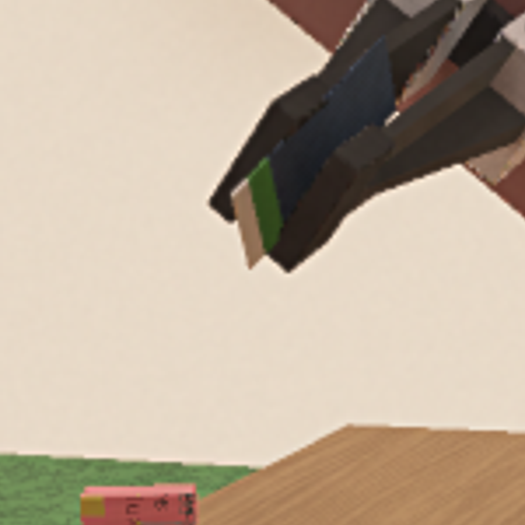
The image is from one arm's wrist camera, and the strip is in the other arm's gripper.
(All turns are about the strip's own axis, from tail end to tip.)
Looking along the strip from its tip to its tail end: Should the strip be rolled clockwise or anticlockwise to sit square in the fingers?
clockwise
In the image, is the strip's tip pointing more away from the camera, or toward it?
toward
